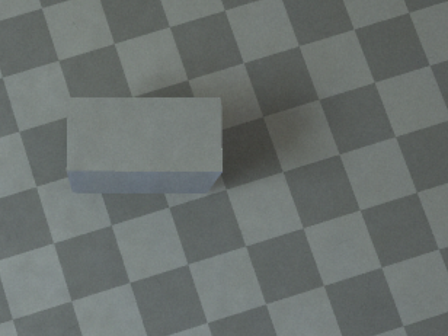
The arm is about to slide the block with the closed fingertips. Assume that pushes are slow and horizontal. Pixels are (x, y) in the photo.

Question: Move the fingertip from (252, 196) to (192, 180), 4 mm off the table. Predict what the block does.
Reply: It slides along with almost no turn.
